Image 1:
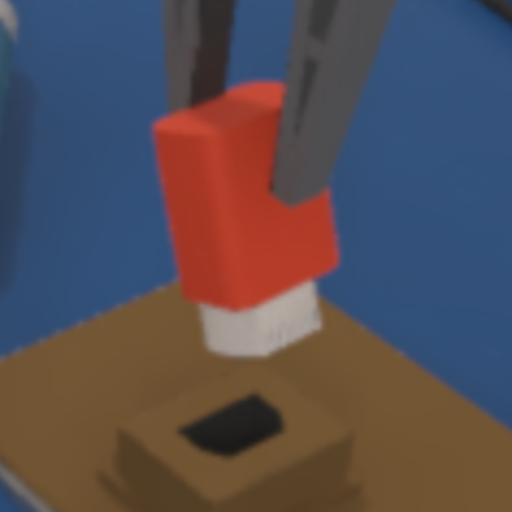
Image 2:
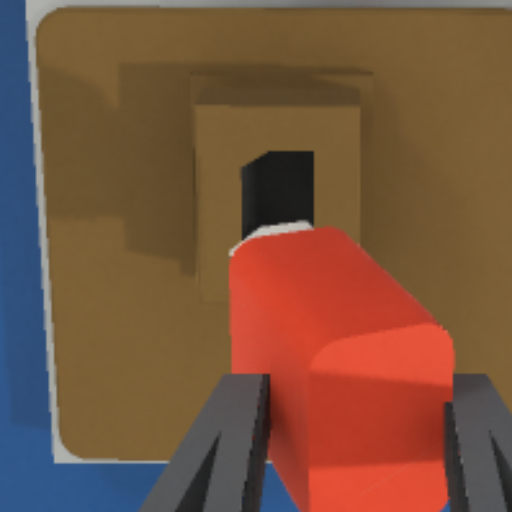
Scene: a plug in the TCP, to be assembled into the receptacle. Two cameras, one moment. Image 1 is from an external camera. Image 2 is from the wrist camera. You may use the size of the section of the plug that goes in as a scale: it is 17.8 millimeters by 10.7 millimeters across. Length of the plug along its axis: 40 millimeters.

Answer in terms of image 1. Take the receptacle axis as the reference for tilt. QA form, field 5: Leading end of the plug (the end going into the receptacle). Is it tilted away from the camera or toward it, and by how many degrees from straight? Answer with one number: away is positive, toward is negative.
-14°
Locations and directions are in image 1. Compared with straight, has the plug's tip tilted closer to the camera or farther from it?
Closer to the camera.
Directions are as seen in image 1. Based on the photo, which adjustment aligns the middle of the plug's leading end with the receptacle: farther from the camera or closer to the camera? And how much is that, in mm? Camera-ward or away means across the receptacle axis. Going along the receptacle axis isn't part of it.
Closer, 3.4 mm
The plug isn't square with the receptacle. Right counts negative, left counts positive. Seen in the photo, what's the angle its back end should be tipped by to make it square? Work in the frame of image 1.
-16°
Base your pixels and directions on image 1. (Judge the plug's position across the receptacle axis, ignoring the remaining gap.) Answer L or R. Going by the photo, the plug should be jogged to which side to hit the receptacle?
L
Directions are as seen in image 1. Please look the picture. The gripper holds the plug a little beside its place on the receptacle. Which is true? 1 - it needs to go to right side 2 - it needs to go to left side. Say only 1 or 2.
2
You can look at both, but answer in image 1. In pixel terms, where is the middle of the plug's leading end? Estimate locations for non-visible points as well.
(270,336)
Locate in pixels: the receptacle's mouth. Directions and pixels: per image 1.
(236,427)
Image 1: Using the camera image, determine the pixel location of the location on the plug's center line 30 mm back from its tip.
(241,166)
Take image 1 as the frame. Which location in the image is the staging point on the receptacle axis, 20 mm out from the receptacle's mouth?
(249,336)
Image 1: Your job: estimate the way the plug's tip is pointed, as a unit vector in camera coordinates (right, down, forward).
[0.25, 0.88, 0.40]
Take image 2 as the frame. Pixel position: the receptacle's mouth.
(278,207)
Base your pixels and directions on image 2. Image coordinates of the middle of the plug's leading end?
(269,287)
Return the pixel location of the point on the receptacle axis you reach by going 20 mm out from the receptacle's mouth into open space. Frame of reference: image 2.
(267,261)
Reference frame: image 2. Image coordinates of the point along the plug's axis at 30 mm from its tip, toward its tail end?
(348,390)
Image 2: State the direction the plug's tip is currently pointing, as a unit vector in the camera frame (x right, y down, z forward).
[-0.36, -0.18, 0.91]
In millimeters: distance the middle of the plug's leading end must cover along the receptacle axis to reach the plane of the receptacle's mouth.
17.9 mm
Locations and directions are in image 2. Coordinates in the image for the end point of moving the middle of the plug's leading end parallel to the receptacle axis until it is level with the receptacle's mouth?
(278,236)
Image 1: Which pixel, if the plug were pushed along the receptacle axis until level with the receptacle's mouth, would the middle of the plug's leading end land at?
(257,417)
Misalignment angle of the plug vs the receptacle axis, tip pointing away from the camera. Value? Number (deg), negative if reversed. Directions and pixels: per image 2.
5
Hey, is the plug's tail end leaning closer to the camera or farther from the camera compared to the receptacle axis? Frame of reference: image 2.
Closer
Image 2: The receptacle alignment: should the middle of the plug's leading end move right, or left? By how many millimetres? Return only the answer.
Left, 0.8 mm
